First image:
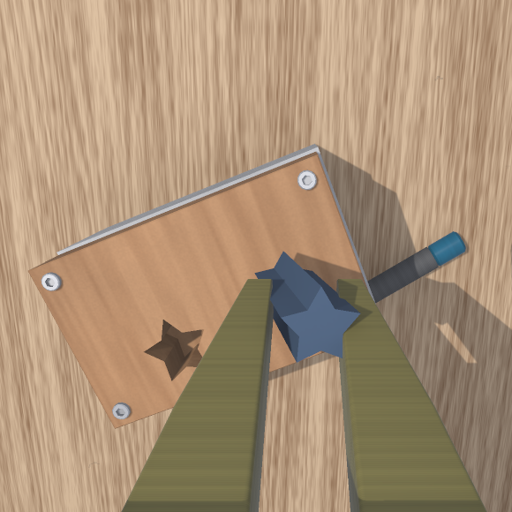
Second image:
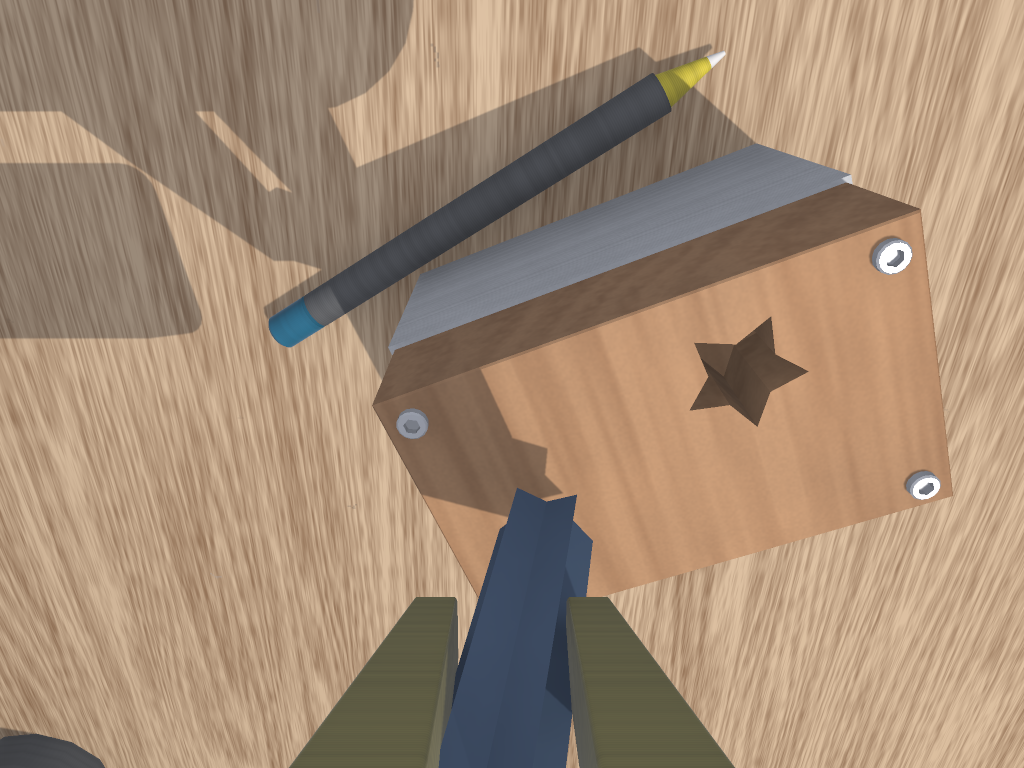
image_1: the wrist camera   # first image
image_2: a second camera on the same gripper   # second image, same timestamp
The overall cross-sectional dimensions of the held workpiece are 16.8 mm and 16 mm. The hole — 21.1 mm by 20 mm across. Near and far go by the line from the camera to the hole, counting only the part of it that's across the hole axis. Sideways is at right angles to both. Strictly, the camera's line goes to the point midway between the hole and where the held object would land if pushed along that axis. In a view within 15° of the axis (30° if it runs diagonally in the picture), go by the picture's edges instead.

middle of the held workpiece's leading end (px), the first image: [283, 281]
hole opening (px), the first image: [178, 350]
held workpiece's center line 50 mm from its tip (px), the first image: [321, 328]
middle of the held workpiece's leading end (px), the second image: [546, 523]
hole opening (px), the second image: [743, 374]
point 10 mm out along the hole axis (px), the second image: [764, 402]
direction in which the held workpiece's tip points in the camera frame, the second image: [0.19, -0.48, 0.86]
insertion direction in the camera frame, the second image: [0.00, -0.44, 0.90]
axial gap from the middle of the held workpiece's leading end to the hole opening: 8.9 mm
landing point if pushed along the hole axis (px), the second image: [543, 493]
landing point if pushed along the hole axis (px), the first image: [284, 273]
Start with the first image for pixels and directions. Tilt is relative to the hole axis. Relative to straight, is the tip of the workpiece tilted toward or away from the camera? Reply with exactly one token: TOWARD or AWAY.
AWAY
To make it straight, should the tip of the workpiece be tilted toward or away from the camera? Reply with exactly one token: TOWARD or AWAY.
TOWARD
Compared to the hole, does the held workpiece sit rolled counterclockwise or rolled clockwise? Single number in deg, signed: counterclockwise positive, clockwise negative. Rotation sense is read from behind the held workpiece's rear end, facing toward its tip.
-21.4
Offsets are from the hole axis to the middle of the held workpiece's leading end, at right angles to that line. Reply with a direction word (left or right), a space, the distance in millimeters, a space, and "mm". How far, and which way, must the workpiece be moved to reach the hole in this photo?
left 21.6 mm
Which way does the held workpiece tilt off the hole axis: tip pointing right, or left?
left
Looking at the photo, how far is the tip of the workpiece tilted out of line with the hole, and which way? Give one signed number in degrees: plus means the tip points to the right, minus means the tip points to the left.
-8.7°
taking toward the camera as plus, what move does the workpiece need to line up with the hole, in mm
-35.9 mm
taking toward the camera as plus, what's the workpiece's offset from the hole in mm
+35.9 mm
